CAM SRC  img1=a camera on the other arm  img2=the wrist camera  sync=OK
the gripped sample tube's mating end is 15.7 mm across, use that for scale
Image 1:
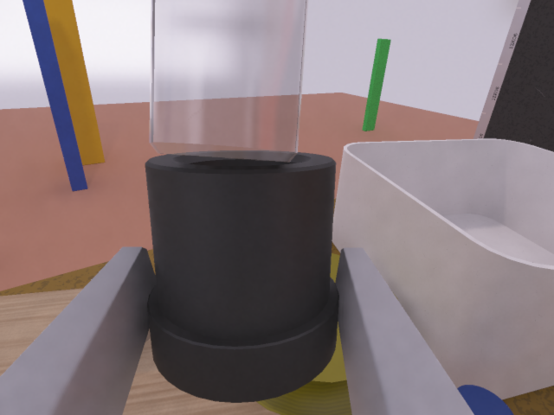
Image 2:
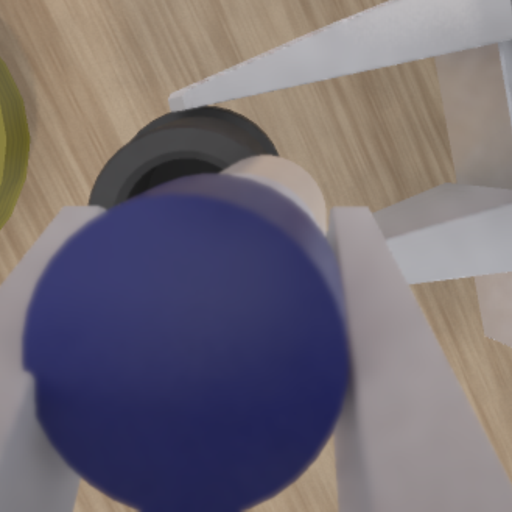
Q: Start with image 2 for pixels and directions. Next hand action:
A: Swing the gripped sample tube's back end 7.3 degrees right, pivoting on its tip. Move the gripped sample tube 11 mm left and 1 mm down in the image. Then slide it straight in.
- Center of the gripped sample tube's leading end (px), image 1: (225, 157)
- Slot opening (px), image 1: (243, 157)
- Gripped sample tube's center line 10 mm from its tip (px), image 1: (229, 63)
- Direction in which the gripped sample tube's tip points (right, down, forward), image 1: [-0.06, 0.99, 0.14]
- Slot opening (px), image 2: (186, 223)
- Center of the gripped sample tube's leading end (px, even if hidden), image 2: (266, 214)
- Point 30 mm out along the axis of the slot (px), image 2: (142, 310)
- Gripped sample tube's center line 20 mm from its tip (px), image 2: (244, 252)
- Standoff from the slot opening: 1 mm
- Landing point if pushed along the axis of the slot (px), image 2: (266, 212)
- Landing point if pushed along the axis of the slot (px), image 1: (226, 167)
